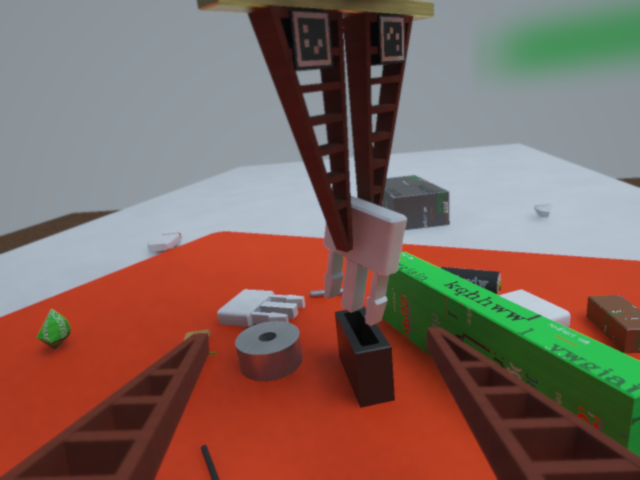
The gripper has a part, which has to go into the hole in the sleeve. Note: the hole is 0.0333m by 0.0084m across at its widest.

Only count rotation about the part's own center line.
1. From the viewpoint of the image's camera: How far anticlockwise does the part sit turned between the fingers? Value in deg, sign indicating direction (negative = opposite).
-5
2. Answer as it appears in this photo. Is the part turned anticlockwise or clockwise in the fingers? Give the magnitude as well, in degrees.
clockwise, 5°
